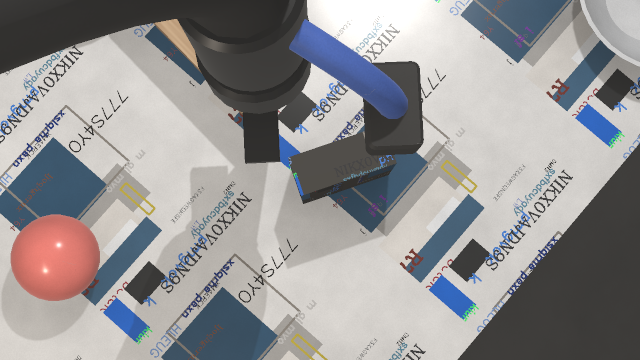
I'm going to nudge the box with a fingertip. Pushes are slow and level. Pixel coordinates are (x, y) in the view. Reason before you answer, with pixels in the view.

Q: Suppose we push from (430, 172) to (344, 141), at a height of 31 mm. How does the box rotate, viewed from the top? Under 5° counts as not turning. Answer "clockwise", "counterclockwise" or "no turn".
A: Center of mass: (341, 166)
Looking along the push, its line passes 17 mm right of the center of mass.
Pushing on the right turns it counterclockwise.
Answer: counterclockwise
